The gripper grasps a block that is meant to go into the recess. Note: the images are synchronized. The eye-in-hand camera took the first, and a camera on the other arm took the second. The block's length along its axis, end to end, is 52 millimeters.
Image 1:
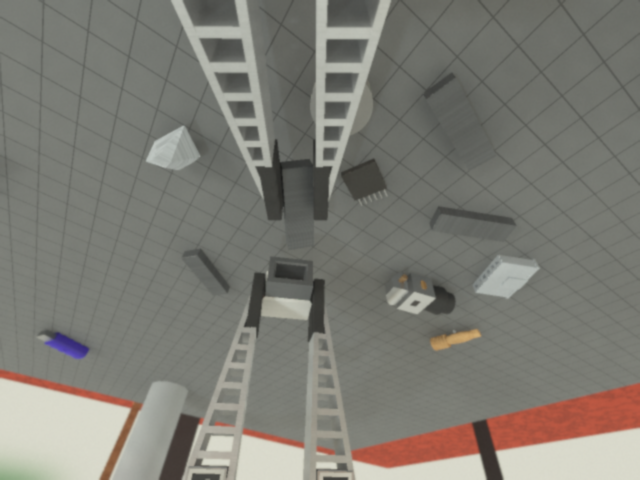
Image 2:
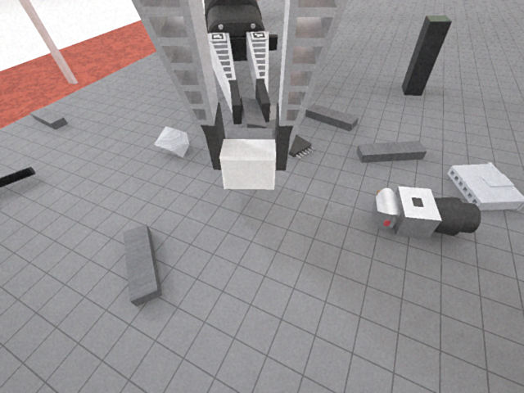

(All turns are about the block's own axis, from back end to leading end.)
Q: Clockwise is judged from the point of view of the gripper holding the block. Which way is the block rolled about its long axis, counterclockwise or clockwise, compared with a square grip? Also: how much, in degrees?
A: Counterclockwise, 14°
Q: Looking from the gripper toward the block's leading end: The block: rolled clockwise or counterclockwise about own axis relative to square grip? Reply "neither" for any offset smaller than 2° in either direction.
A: Counterclockwise
